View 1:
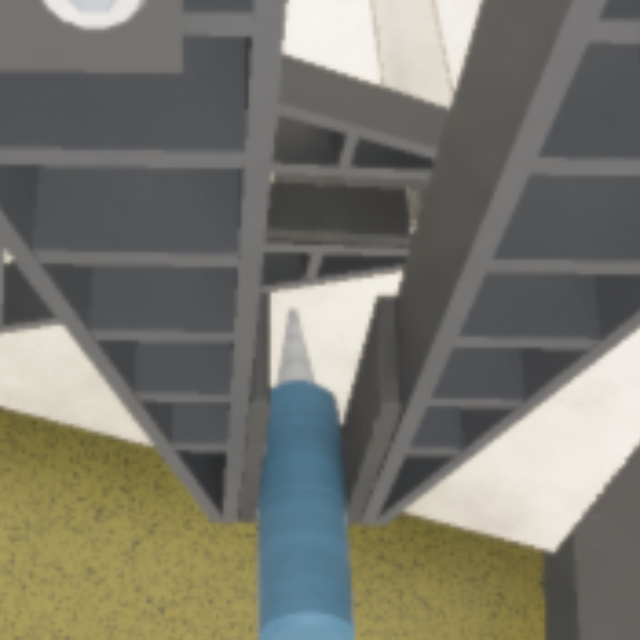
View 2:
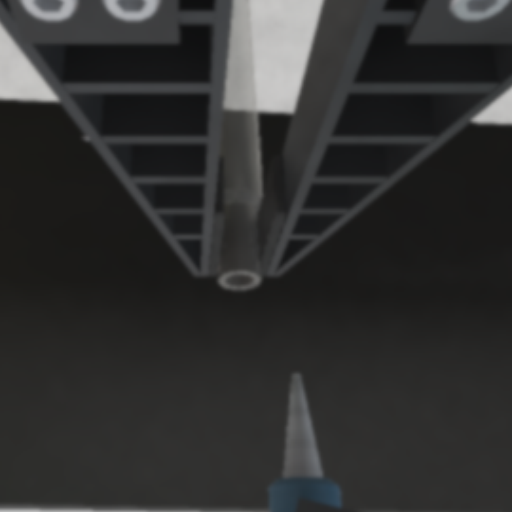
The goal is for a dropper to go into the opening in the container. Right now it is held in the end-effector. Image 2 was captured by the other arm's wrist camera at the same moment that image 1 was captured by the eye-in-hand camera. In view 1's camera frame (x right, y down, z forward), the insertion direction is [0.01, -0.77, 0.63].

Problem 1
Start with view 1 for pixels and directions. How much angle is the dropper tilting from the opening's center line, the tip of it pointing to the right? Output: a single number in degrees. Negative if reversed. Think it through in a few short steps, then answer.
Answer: Tip at [292, 310]
50 mm back along its center line: [306, 628]
If it were straight, that would be at [309, 625]
The difference has a component of 3.7 px to the left
At about 9.07 px/mm, that's 3.7 / 9.07 = 0.4 mm
Its back end leans asin(0.4 / 50) = 0° that way
So: 0
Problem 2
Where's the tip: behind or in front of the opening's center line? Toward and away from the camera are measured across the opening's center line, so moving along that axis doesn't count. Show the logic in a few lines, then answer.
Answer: View 1: tip at [292, 310], opening at [441, 229]
View 2: tip at [295, 374], opening at [239, 280]
Let g be the gap along the axis, d the offset away from view 1's camera, and s the offset to the right in view 1
s ≈ -22.7 mm
In view 1 it looks 6.6 mm out along the axis: 0.65 g + 0.76 d + 0.07 s = 6.6
In view 2 it looks 8.6 mm across the axis (right is positive): -0.97 d + 0.26 s = 8.6
Solving: g = 30.1 mm, d = -15.0 mm
So: in front
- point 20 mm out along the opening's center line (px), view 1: [457, 317]
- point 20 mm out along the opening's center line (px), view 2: [243, 367]
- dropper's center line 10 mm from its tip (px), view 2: [300, 436]
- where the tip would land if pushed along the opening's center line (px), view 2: [283, 219]
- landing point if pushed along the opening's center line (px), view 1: [285, 174]
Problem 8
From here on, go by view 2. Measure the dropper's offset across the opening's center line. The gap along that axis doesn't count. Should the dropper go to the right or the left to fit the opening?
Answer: It should go to the left.
